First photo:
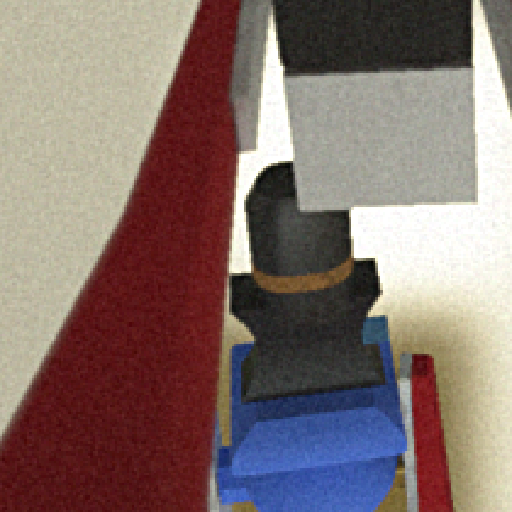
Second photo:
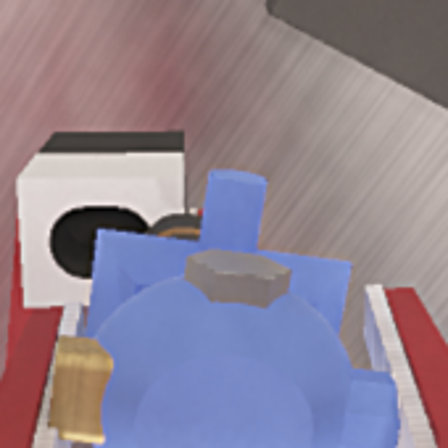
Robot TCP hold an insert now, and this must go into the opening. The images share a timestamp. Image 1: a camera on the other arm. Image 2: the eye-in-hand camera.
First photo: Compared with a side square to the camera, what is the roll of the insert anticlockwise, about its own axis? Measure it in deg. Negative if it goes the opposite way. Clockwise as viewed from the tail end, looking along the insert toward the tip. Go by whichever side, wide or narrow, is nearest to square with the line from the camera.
-0.1

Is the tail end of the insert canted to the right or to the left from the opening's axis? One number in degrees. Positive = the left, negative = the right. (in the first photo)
2.3

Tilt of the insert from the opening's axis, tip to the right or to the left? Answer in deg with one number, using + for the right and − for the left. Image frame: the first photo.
2.3

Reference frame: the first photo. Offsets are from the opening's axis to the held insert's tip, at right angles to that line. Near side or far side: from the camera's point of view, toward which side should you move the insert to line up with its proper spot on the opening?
Near side

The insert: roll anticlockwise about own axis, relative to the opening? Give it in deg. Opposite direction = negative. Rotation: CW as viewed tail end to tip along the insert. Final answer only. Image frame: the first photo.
-8.7

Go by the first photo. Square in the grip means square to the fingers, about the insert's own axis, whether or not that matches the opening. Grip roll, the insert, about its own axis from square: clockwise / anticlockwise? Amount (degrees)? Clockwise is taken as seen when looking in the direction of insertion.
11.4 degrees clockwise
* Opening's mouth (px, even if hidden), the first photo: (390, 159)
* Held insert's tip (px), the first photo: (295, 177)
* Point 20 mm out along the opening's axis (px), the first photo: (400, 277)
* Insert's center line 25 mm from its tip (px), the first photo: (307, 319)
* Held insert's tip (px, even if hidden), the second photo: (194, 245)
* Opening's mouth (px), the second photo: (101, 243)
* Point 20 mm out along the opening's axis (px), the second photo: (88, 284)
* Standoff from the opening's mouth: 2 mm
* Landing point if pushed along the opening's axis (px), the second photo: (194, 241)
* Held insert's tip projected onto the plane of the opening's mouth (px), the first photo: (293, 163)
